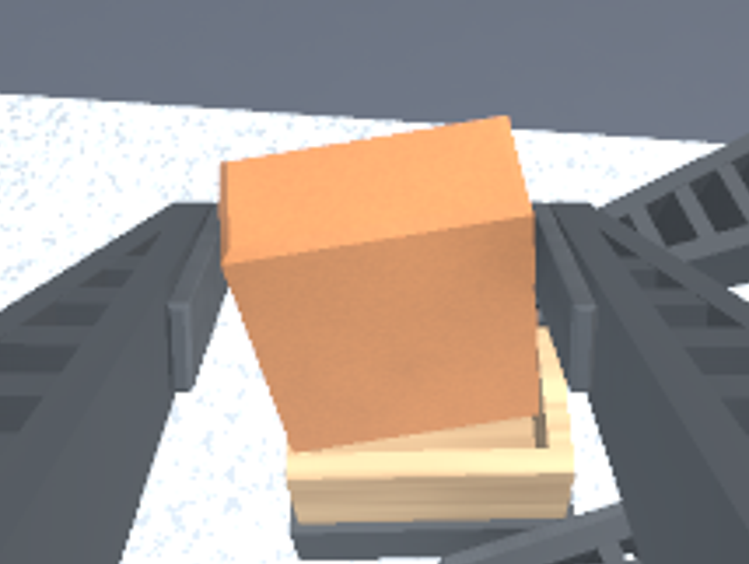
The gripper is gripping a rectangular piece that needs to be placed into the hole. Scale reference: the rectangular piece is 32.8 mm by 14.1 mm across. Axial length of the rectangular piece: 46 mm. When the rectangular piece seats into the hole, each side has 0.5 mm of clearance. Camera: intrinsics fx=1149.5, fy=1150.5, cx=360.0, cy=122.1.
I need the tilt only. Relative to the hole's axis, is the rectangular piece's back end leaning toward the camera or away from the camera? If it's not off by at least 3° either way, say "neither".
away
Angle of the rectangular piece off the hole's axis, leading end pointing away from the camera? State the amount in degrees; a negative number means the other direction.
-5.5
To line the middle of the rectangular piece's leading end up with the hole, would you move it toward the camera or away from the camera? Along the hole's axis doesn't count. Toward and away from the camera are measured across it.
away
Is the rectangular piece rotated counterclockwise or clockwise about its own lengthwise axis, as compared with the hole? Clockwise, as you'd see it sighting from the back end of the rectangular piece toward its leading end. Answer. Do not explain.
counterclockwise
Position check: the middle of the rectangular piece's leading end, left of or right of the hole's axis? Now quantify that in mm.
left, 2.3 mm
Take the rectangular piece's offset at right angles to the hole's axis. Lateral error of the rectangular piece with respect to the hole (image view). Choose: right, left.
Left
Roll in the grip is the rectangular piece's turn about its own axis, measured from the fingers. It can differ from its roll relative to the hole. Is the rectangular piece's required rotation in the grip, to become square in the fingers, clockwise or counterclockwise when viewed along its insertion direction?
Clockwise
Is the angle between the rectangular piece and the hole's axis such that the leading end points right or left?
right
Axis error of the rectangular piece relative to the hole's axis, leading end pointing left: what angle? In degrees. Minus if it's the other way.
-3.8
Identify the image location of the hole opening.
[426, 400]
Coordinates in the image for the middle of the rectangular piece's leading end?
[409, 390]
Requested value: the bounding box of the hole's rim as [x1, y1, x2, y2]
[309, 348, 548, 453]
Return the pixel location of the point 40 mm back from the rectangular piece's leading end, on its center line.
[374, 214]
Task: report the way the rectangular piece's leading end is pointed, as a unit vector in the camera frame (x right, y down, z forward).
[0.13, 0.66, 0.74]
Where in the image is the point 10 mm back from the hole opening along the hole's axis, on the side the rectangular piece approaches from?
[425, 371]
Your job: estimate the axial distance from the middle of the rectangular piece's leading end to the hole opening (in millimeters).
11.1 mm
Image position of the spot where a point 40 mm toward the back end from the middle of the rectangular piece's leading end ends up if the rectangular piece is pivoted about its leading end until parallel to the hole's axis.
[399, 241]
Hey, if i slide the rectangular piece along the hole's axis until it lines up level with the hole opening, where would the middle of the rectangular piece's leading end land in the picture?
[411, 422]
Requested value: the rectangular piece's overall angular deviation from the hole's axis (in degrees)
6.7°
